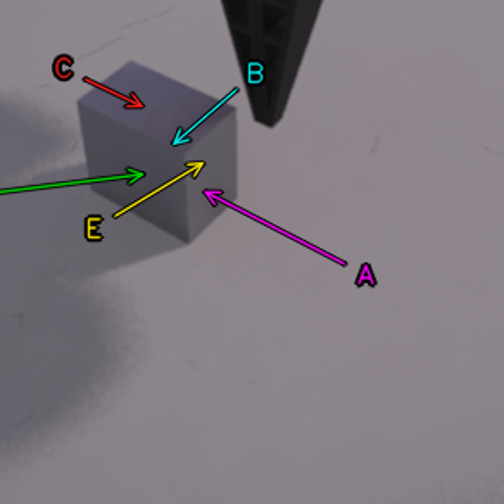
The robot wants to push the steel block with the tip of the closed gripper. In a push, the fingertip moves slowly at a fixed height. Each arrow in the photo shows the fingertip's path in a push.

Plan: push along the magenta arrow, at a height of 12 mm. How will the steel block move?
It slides along with almost no turn.
